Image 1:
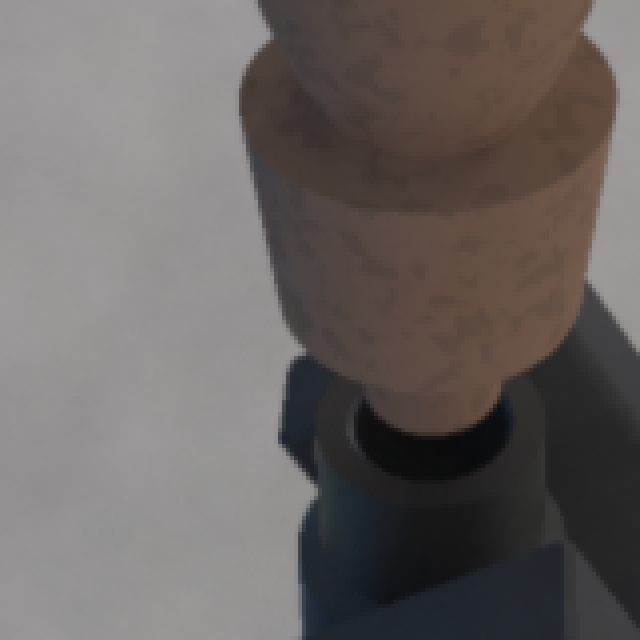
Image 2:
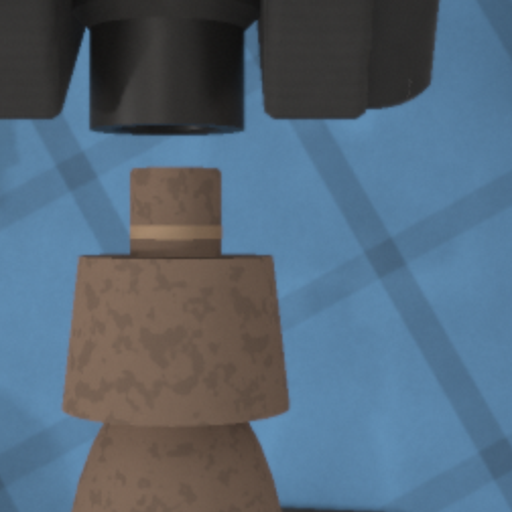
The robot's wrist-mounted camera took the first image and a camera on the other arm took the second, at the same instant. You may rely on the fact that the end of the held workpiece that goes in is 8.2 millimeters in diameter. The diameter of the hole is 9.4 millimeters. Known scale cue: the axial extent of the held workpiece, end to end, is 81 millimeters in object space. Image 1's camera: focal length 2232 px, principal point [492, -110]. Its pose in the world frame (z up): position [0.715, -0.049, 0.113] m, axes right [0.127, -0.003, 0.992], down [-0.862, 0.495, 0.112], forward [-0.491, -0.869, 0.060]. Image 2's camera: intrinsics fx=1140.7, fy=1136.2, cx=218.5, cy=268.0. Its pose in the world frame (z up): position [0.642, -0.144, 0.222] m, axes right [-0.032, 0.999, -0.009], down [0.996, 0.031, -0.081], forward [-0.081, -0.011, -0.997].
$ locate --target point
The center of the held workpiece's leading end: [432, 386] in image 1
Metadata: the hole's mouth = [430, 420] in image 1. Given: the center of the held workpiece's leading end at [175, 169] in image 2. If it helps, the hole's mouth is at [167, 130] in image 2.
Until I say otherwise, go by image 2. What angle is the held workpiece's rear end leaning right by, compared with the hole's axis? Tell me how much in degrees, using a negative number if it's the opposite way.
0.0
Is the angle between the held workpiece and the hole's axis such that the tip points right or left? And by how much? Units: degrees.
0.0°
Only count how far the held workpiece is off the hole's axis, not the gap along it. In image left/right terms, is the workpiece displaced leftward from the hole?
No
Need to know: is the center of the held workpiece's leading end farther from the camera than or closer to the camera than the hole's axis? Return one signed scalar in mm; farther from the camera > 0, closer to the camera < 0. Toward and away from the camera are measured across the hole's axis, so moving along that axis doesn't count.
-0.2
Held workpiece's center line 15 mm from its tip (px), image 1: [429, 185]
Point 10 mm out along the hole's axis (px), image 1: [428, 293]
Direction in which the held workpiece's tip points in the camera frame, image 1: [0.00, 0.85, 0.52]
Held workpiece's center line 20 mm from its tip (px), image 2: [176, 390]
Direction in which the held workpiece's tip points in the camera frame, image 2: [0.00, -1.00, -0.04]
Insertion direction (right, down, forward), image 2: [0.00, -1.00, -0.04]
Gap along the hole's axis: 3.5 mm
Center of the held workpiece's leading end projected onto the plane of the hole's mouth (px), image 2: [175, 129]
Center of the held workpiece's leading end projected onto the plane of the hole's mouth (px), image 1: [432, 429]
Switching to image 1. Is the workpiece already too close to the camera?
Yes
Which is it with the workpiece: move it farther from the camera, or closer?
Move it farther from the camera, 0.8 mm.
